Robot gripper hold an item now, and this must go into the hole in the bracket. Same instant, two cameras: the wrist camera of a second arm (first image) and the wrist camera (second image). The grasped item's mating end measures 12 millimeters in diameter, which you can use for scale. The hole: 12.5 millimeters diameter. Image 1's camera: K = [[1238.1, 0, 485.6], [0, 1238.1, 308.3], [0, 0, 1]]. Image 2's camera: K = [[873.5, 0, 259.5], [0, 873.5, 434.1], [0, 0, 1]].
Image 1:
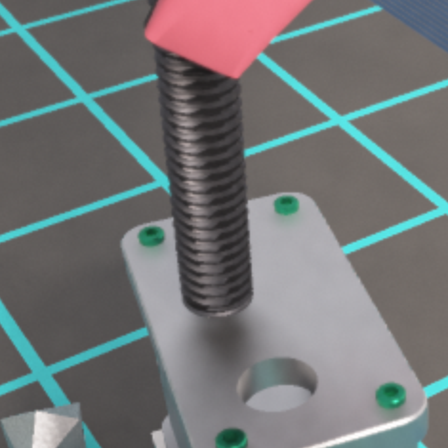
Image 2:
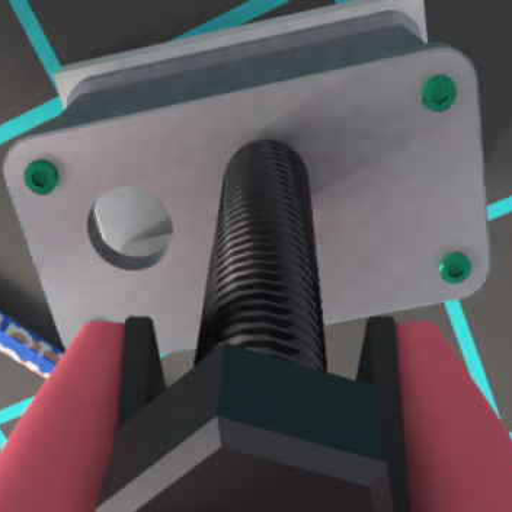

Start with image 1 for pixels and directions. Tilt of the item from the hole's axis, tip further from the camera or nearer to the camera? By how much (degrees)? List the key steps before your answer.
If it were straight, the item would be seen about 52° from end-on
It's seen about 51° from end-on
Its rear end leans 52 - 51 = 1° nearer to the camera, so its tip points further from the camera
Final answer: 1° further
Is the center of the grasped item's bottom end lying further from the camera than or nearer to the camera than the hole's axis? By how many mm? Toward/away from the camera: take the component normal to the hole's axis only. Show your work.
Image 1: tip at [217, 297], hole at [277, 383]
Image 2: tip at [266, 180], hole at [130, 229]
Let g be the gap along the axis, d the offset away from image 1's camera, and s the offset to the right in image 1
s ≈ -7.3 mm
In image 1 it looks 15.5 mm out along the axis: 0.74 g + 0.67 d + 0.02 s = 15.5
In image 2 it looks 14.4 mm across the axis (right is positive): 0.89 d + 0.46 s = 14.4
Solving: g = 3.1 mm, d = 20.0 mm
Final answer: 20.0 mm further
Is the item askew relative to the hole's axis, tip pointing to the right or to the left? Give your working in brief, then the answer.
Tip at [217, 297]
30 mm back along its center line: [204, 142]
If it were straight, that would be at [191, 141]
The difference has a component of 12.1 px to the right
At about 6.83 px/mm, that's 12.1 / 6.83 = 1.8 mm
Its rear end leans asin(1.8 / 30) = 3° that way, so its tip points to the left
Final answer: Left
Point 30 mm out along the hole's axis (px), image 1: [256, 227]
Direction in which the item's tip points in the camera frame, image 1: [-0.07, 0.77, 0.64]
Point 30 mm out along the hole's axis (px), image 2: [97, 310]
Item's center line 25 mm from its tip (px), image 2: [264, 250]
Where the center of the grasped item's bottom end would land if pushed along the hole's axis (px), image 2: [265, 174]
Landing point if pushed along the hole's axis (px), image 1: [220, 311]
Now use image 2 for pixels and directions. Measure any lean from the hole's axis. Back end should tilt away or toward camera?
toward
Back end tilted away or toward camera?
away
